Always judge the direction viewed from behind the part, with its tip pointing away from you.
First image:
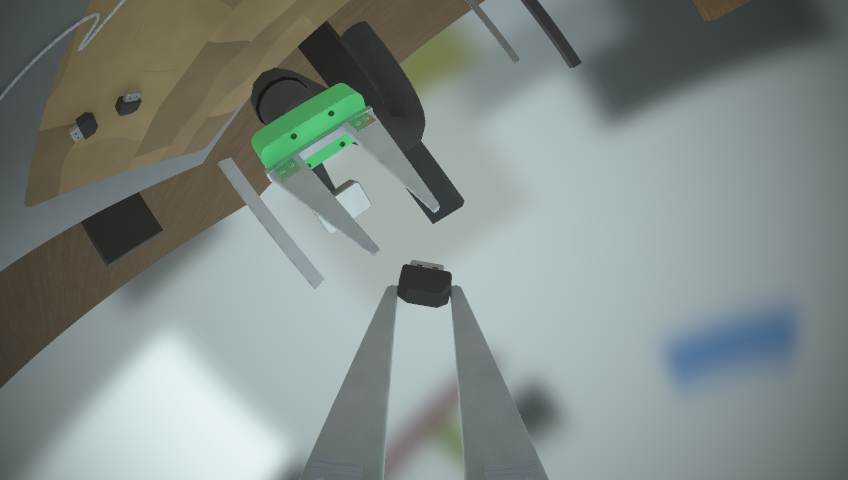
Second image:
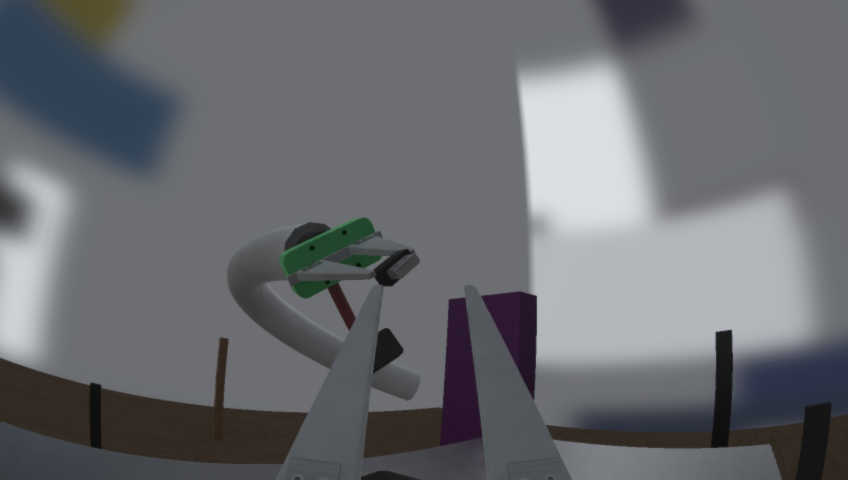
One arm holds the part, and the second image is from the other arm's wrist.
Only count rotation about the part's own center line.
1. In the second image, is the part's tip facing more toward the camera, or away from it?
toward
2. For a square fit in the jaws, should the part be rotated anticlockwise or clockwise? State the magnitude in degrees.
anticlockwise, 9°
